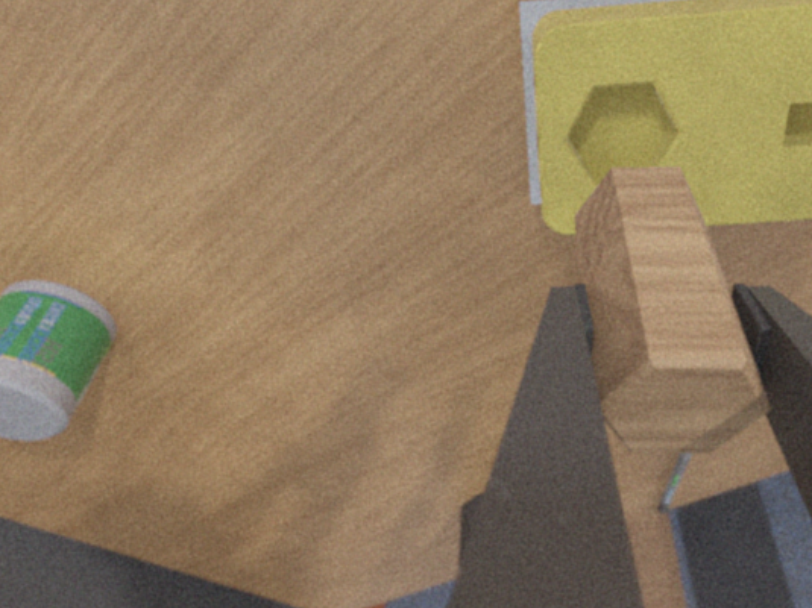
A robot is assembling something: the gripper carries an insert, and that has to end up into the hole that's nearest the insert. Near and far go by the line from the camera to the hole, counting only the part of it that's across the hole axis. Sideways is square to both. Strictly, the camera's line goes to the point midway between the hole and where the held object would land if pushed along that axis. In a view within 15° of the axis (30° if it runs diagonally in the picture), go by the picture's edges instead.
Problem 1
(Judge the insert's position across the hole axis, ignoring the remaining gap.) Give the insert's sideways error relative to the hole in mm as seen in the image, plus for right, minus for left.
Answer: -4 mm
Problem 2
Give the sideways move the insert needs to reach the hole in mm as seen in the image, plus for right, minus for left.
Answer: +4 mm
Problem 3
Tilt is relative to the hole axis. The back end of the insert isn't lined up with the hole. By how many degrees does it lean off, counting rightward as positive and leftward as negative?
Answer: -7°
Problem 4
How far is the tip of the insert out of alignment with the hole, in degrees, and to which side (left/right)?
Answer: 7 degrees, right
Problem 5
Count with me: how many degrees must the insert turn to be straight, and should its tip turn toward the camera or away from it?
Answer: 11 degrees, away from the camera.
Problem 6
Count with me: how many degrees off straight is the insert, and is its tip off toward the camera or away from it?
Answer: 11 degrees, toward the camera.
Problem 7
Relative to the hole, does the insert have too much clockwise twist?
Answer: Yes.
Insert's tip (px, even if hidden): (637, 212)
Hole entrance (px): (623, 137)
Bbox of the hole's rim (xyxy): [570, 85, 676, 185]
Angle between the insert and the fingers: 13 deg
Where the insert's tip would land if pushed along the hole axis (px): (607, 144)
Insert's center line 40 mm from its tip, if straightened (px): (683, 319)
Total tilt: 13 deg
